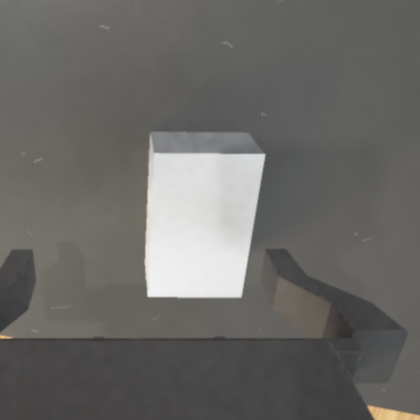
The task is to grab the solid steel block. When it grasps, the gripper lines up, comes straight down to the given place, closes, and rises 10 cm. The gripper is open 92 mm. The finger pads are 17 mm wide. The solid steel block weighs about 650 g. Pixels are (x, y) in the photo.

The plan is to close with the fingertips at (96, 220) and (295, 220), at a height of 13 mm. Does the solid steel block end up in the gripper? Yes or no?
Yes
